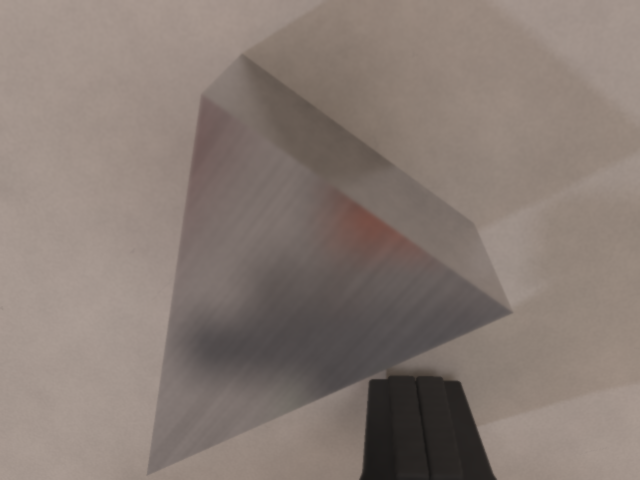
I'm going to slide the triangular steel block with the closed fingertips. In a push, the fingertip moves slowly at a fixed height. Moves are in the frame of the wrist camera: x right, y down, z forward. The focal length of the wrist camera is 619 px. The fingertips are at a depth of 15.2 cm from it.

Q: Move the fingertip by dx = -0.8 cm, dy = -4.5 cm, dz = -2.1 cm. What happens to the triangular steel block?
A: It slides, and turns counterclockwise by about 30° (seen from above).
